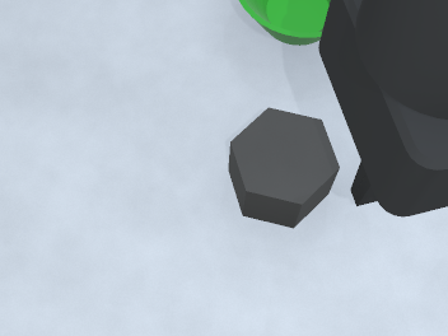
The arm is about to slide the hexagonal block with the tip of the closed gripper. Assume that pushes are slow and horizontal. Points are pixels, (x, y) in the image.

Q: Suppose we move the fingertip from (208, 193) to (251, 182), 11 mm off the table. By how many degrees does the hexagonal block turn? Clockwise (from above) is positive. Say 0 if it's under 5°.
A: 0
